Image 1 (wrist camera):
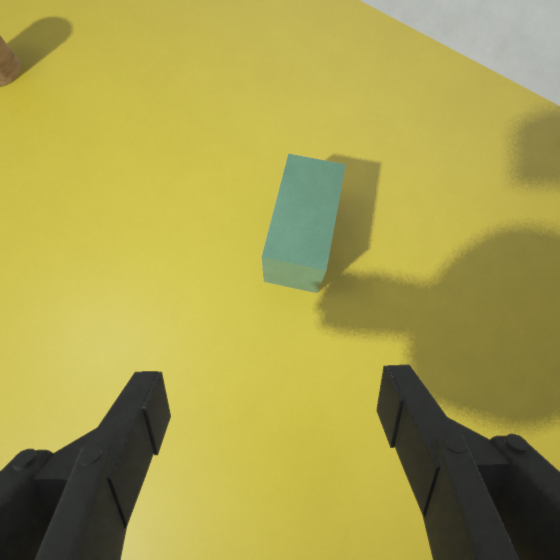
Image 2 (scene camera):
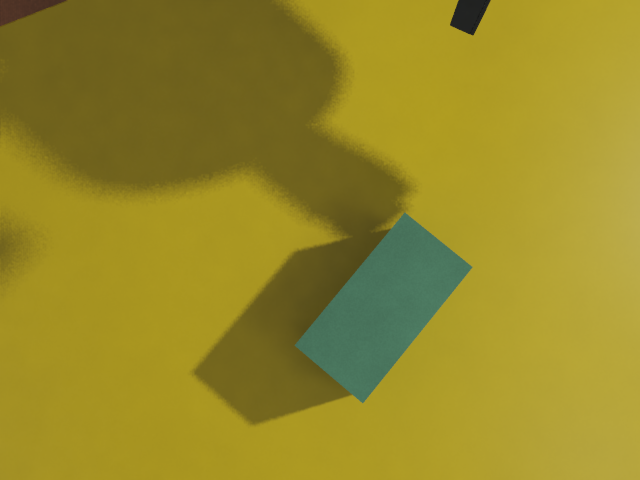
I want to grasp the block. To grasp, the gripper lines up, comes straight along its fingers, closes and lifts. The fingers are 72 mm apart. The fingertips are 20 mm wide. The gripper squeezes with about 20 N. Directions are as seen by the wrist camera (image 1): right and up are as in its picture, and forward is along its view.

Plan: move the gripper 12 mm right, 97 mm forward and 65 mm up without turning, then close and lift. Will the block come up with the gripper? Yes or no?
Yes
